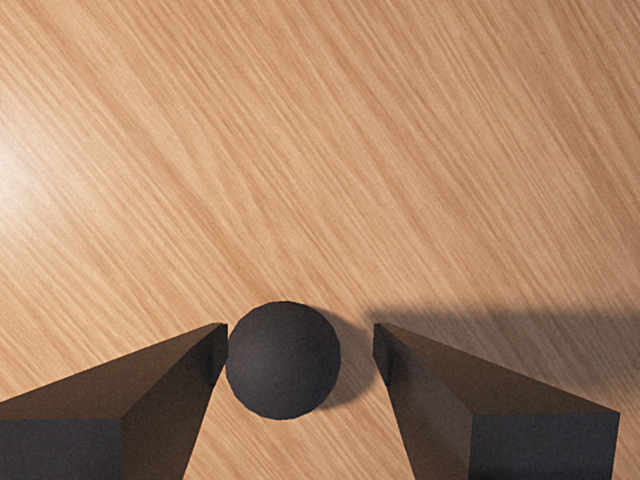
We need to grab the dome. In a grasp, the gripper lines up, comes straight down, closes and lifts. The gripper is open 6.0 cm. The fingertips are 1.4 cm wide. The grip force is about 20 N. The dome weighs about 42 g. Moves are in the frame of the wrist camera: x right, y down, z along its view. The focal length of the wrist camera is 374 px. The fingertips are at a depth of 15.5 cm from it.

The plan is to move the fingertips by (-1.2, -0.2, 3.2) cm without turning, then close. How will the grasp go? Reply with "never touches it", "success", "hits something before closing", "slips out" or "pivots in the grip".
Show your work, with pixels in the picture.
Open fingertips: (220, 318) and (340, 318)
Their height above the table: 1.8 cm
Way in: clear.
The fingers overlap it by 0.6 cm from their tips.
They meet a corner or a slope.
That's too steep for friction to hold.
Answer: slips out

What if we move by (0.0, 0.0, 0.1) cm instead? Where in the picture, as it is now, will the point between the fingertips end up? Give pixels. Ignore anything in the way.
(300, 339)

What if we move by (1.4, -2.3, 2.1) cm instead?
(334, 279)

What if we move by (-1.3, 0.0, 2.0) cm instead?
(276, 328)

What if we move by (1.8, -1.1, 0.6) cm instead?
(343, 310)

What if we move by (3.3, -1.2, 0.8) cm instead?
(377, 308)
